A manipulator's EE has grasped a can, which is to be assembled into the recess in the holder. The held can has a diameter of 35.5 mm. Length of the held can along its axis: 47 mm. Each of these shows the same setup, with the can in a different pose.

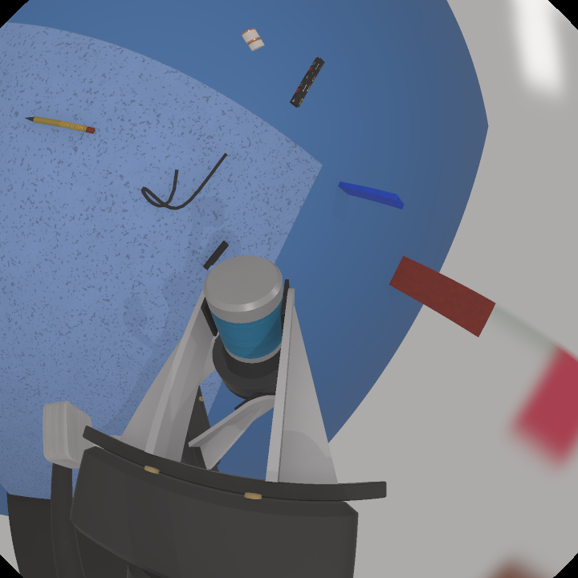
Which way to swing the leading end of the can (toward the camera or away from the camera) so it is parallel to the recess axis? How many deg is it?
0°
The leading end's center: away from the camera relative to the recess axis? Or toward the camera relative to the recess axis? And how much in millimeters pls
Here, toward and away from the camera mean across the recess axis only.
away, 0.3 mm
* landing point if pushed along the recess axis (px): [256, 348]
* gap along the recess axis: 12.0 mm

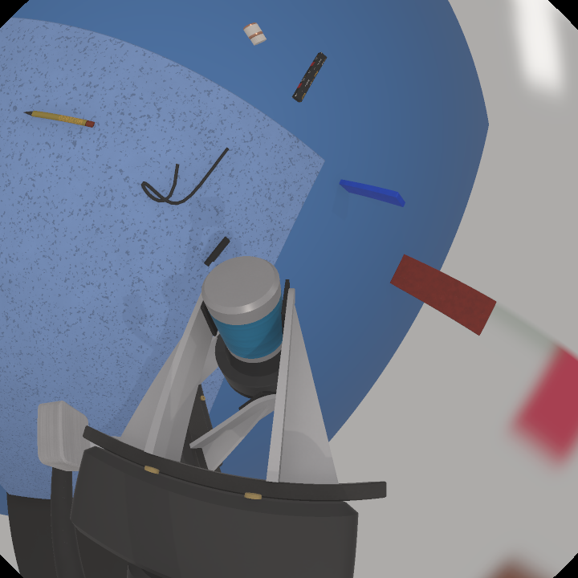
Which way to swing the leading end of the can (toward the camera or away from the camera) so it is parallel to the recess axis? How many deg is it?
0°
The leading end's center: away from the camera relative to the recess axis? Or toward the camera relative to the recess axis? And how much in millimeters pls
away, 3.6 mm
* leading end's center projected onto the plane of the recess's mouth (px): [257, 340]
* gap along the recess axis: 3.7 mm

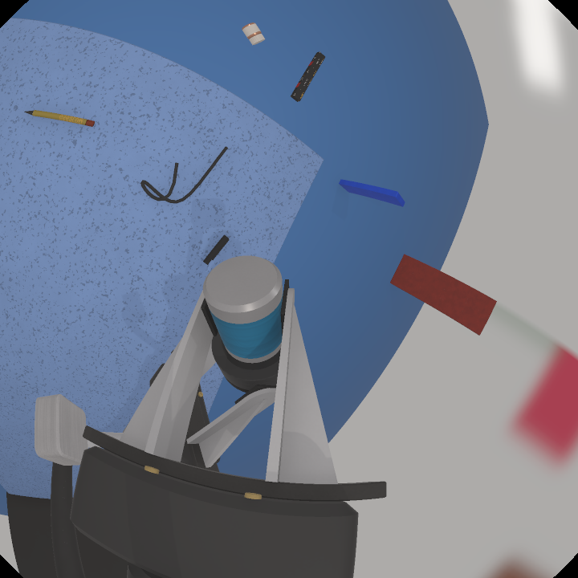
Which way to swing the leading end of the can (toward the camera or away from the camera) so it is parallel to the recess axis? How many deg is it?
0°
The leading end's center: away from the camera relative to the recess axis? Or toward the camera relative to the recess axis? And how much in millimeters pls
0.0 mm
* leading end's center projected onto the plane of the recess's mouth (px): [254, 339]
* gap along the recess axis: 2.0 mm

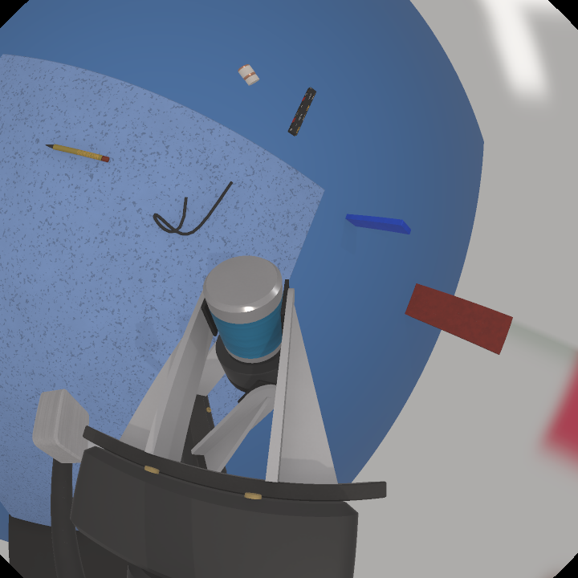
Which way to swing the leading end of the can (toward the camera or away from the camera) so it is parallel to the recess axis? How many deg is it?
toward, 11°
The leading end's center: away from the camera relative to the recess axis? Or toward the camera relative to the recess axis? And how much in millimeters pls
toward, 3.0 mm
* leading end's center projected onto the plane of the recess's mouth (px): [255, 342]
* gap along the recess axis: 4.8 mm

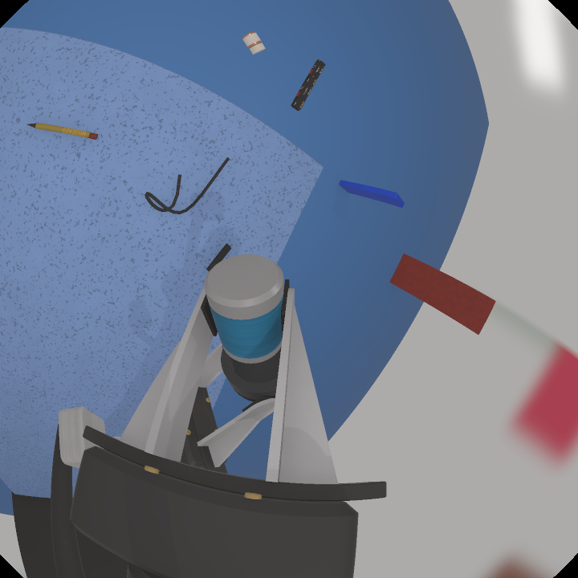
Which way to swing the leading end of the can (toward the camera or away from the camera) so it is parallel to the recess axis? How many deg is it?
away, 3°
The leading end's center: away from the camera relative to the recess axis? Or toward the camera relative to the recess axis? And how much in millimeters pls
toward, 1.8 mm
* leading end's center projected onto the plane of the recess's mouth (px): [257, 358]
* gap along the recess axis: 24.1 mm

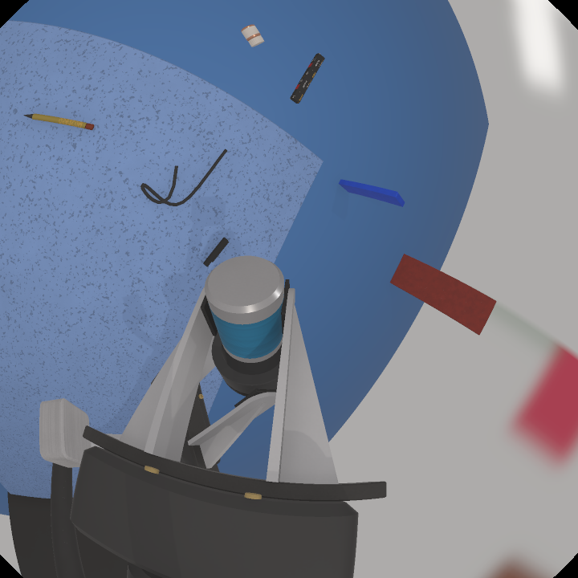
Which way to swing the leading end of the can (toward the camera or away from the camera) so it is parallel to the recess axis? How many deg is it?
toward, 1°
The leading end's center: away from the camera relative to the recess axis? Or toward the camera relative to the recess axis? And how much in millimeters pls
away, 0.9 mm
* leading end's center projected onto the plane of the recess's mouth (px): [254, 343]
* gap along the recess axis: 6.8 mm

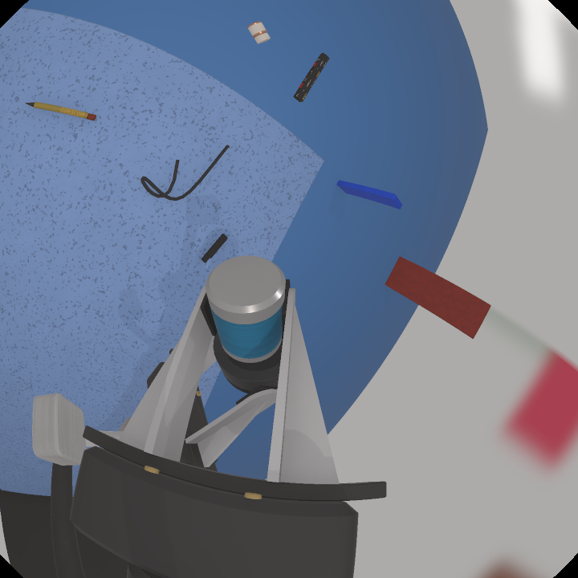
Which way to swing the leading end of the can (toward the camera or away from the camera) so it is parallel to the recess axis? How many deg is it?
toward, 1°
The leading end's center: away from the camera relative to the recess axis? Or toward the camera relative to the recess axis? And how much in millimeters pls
away, 1.1 mm
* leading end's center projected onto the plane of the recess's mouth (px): [251, 339]
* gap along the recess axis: 2.7 mm

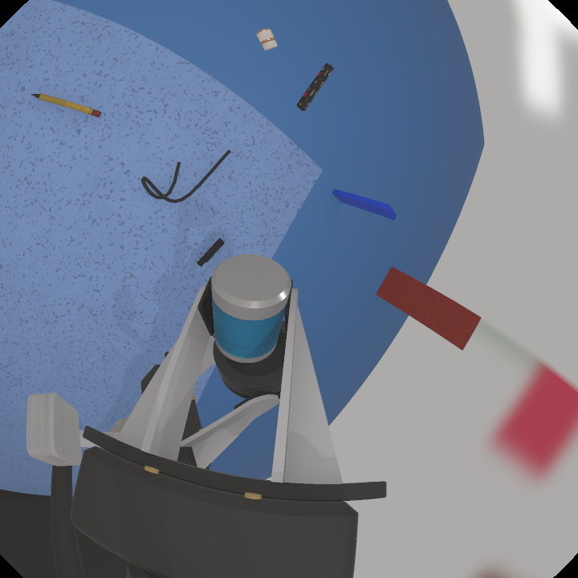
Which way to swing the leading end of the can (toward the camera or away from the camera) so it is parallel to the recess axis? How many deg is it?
away, 1°
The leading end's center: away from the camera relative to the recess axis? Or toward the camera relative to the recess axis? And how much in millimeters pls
away, 1.4 mm
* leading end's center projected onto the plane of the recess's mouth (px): [246, 345]
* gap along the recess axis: 7.9 mm
